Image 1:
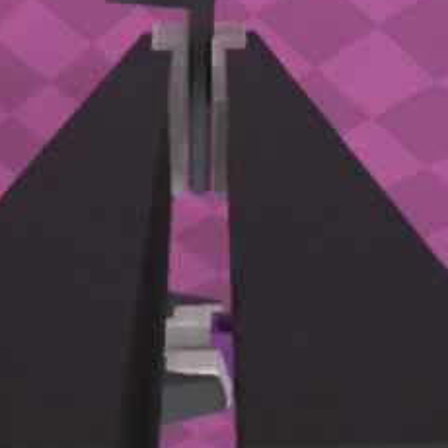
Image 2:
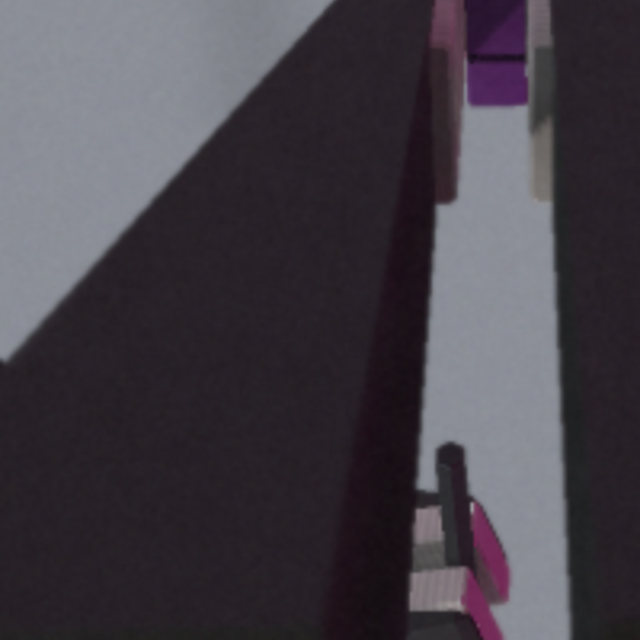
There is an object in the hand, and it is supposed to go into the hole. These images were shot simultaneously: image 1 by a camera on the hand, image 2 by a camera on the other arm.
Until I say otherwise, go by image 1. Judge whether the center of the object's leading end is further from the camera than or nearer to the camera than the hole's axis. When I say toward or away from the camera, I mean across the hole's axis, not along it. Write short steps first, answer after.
Image 1: tip at (199,187), hole at (225,323)
Image 2: tip at (449,453), hole at (497,88)
Let g be the gap along the axis, d the offset away from image 1's camera, and s the offset to the right in image 1
s ≈ -5.8 mm
In image 1 it looks 28.9 mm out along the axis: 0.54 g + 0.84 d + 0.02 s = 28.9
In image 2 it looks 54.9 mm out along the axis: 0.79 g + 0.08 d - 0.61 s = 54.9
Solving: g = 65.8 mm, d = -7.8 mm
Answer: nearer

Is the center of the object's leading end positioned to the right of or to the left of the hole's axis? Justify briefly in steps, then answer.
Tip at (199,187), hole at (225,323)
Gap along the axis ≈ 65.8 mm
Pushed straight in, it lands at (205,349)
Its miss has a component of 20.9 px to the left
Scale that way ≈ 3.61 px/mm
Offset = 20.9 / 3.61 = 5.8 mm
Answer: left
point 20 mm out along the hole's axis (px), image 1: (225,280)
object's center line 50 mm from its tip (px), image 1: (200,8)
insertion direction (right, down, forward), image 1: [0.01, 0.80, 0.60]
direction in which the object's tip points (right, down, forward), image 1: [-0.01, 0.82, 0.57]
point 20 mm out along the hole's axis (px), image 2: (500,202)
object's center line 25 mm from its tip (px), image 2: (460,555)
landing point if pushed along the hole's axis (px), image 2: (432,112)
